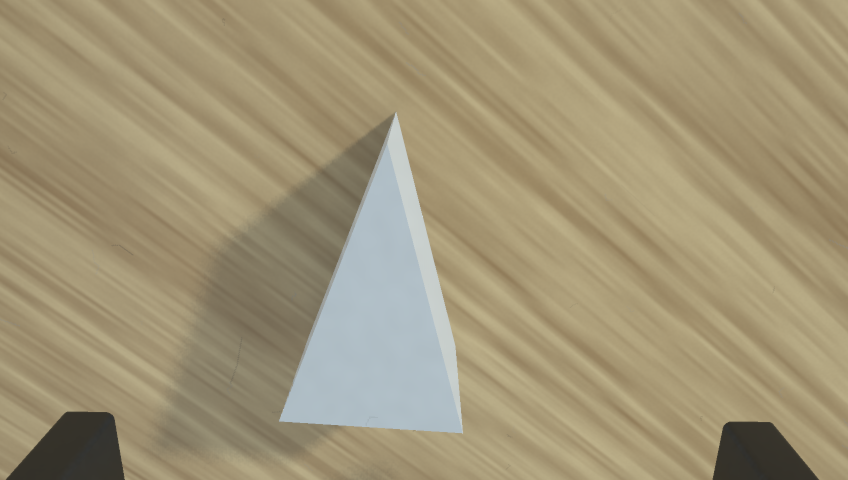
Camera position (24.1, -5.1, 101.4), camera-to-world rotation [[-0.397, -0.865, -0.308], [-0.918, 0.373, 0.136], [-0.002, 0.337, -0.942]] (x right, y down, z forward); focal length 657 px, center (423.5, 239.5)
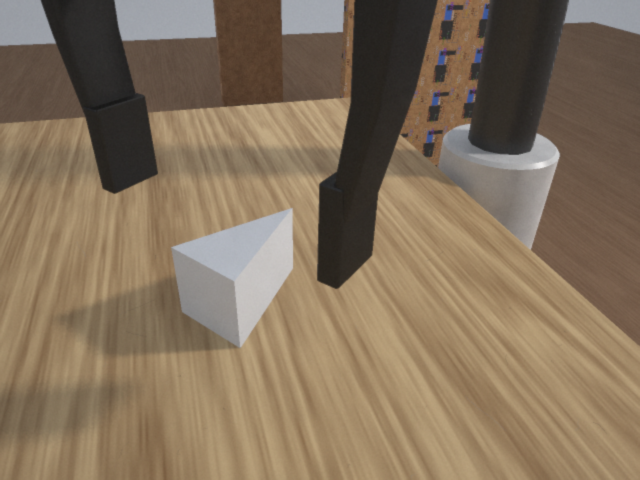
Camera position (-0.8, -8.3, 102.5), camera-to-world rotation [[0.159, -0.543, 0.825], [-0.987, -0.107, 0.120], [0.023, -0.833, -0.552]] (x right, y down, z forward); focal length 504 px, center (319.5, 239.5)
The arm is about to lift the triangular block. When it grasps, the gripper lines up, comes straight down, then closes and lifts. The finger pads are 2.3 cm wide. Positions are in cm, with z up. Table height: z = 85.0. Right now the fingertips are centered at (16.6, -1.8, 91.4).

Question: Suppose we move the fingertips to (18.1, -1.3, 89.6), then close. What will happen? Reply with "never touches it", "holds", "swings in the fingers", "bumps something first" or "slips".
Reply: never touches it

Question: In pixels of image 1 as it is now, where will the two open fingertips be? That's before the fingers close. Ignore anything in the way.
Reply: (100, 363) and (631, 371)

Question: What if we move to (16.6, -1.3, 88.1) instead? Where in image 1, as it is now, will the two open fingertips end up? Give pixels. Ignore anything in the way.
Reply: (166, 385) and (633, 392)

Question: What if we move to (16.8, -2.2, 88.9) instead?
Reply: (186, 381) and (681, 388)
